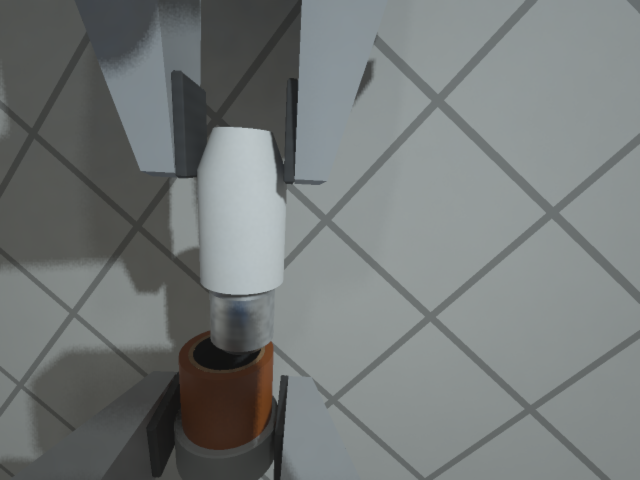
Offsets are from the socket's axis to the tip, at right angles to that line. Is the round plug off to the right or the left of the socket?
It's off to the right.

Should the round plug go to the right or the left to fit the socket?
It should go to the left.

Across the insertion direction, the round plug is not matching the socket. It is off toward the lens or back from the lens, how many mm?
Back from the lens, 1 mm.
